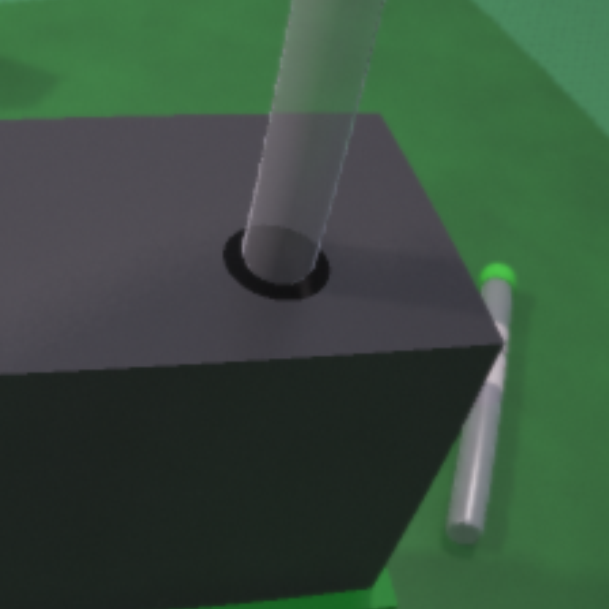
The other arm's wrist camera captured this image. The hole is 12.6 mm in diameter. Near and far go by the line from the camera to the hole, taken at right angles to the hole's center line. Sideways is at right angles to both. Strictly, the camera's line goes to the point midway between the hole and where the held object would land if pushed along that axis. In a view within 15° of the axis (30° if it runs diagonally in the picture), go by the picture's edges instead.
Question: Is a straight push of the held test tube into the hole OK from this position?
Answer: Yes. It's lined up and straight, so push it straight in.
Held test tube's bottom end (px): (277, 260)
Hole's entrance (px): (276, 261)
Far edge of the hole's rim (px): (285, 227)
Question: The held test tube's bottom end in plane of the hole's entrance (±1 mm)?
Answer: Yes
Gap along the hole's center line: 0.1 mm
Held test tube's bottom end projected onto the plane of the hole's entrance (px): (276, 261)
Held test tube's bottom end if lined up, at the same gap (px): (277, 260)
